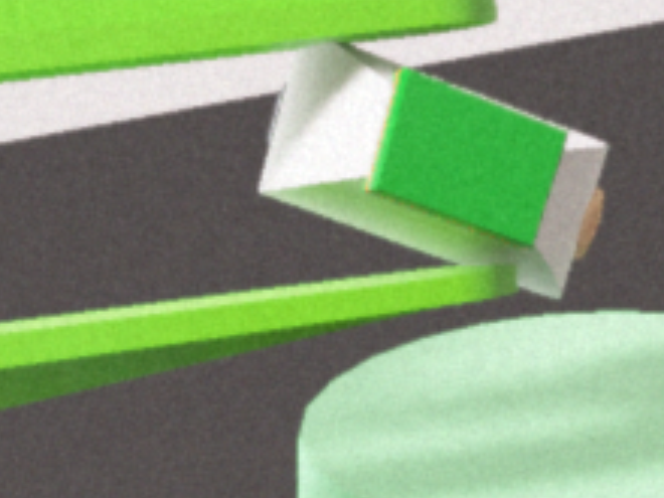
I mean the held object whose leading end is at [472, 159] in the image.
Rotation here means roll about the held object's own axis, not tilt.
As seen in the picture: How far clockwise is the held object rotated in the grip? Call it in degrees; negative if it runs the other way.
24
